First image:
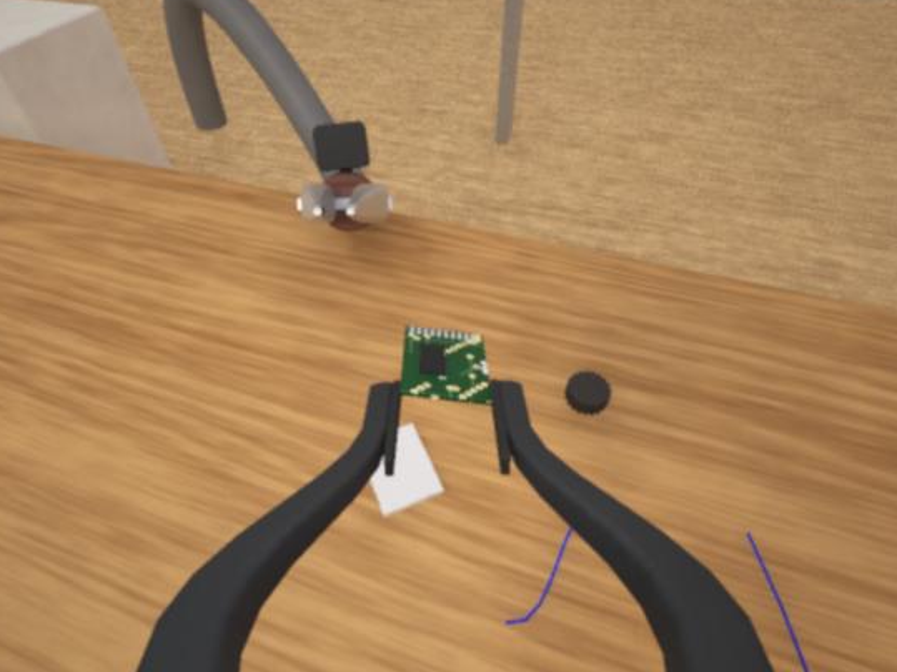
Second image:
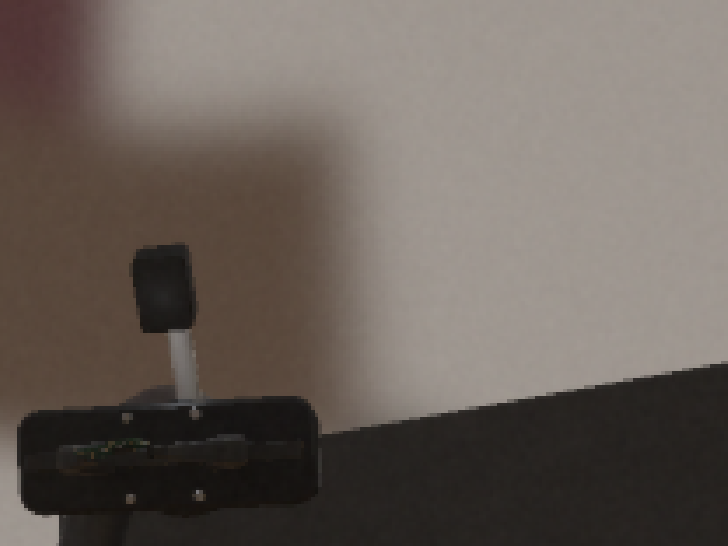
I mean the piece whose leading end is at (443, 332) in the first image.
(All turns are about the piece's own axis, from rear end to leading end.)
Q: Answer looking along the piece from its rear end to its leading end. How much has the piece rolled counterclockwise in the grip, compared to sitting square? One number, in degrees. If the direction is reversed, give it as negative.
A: -10

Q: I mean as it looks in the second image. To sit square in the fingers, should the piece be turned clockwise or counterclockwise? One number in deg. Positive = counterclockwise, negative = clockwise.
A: -10
